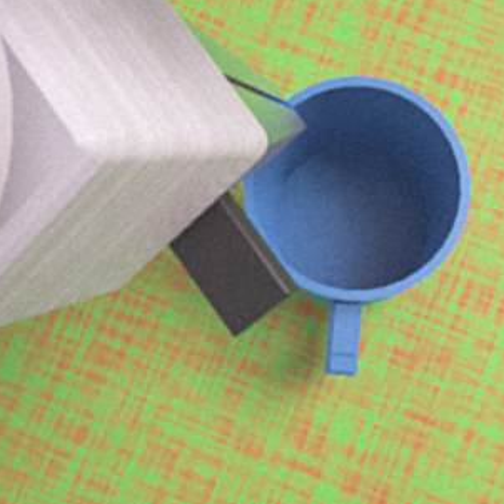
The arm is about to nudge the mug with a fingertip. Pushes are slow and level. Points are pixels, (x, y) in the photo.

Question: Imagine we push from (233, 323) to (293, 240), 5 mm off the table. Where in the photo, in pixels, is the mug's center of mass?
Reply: (352, 224)

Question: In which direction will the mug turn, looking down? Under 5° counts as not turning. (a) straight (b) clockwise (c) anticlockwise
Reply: b
